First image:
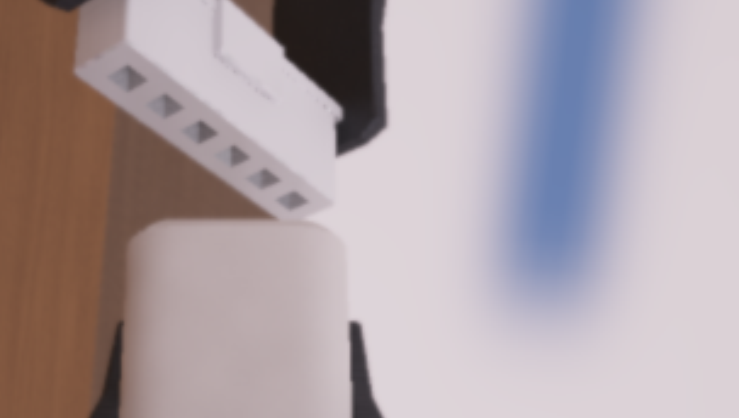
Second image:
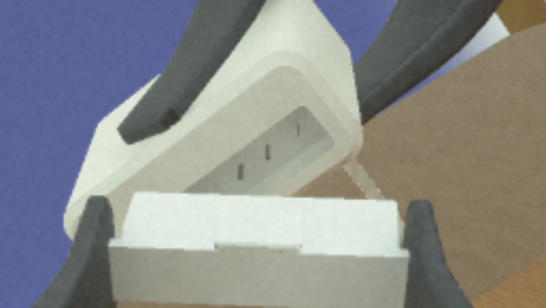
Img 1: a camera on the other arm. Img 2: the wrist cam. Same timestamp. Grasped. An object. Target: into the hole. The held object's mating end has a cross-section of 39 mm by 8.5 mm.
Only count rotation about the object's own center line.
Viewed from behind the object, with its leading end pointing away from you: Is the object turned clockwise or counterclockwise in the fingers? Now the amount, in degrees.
0°
